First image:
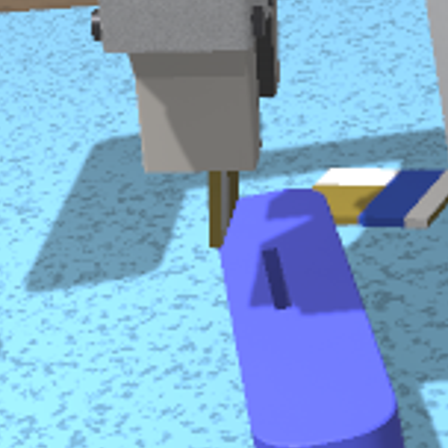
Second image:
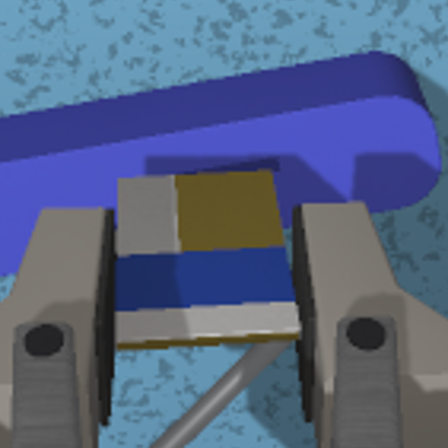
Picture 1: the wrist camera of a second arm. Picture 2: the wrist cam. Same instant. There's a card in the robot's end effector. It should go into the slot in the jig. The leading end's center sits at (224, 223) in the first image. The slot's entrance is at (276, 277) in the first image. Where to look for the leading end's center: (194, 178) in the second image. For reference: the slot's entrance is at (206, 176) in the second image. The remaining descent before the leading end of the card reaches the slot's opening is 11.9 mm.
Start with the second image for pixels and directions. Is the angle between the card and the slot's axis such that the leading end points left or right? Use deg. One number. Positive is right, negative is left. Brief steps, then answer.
Leading end at (194, 178)
30 mm back along its center line: (207, 329)
If it were straight, that would be at (189, 300)
The difference has a component of 19.7 px right
At about 7.66 px/mm, that's 19.7 / 7.66 = 2.6 mm
Its rear end leans asin(2.6 / 30) = 5° that way, so its leading end points left
Answer: -5
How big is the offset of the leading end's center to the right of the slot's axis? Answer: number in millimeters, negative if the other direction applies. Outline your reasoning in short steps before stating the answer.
Leading end at (194, 178), slot at (206, 176)
Gap along the axis ≈ 11.9 mm
Pushed straight in, it lands at (196, 140)
Its miss has a component of 11.5 px left
Scale that way ≈ 5.98 px/mm
Offset = 11.5 / 5.98 = 1.9 mm
Answer: -1.9
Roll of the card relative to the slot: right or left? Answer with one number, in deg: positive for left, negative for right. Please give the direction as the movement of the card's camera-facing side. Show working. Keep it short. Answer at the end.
Across its leading end, its midline runs from (117, 182) to (271, 174)
Matched to the slot, that would run from (119, 193) to (270, 163)
So it's rolled about 11° right
Answer: -11
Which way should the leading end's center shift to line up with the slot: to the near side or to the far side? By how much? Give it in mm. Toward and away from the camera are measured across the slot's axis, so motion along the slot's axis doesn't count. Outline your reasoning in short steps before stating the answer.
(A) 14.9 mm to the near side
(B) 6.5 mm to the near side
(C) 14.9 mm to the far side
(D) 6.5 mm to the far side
The second image: leading end at (194, 178), slot at (206, 176)
The first image: leading end at (224, 223), slot at (276, 277)
Let g be the gap along the axis, d the offset away from the second image's camera, and s the offset to the right in the second image
s ≈ -1.9 mm
In the second image it looks 0.4 mm out along the axis: 0.51 g + 0.86 d + 0.01 s = 0.4
In the first image it looks 10.5 mm out along the axis: 0.91 g - 0.09 d + 0.41 s = 10.5
Solving: g = 11.8 mm, d = -6.5 mm
Answer: D
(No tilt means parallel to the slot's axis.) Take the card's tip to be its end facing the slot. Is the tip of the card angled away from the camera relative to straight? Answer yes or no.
no
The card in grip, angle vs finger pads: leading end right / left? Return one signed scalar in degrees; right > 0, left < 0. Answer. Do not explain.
-3
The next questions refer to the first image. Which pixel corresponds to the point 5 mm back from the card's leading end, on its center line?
(223, 195)
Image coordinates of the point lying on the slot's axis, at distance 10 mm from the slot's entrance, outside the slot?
(265, 224)
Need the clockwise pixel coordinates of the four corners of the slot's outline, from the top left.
(261, 250), (276, 247), (292, 307), (275, 310)
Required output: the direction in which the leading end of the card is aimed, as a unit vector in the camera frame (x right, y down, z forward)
[0.02, 0.96, 0.28]
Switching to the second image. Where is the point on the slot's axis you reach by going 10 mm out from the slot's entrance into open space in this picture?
(205, 209)
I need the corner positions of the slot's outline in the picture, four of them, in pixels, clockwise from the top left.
(132, 181), (277, 156), (280, 171), (136, 195)
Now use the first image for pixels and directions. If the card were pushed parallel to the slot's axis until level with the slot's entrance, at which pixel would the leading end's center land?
(237, 286)
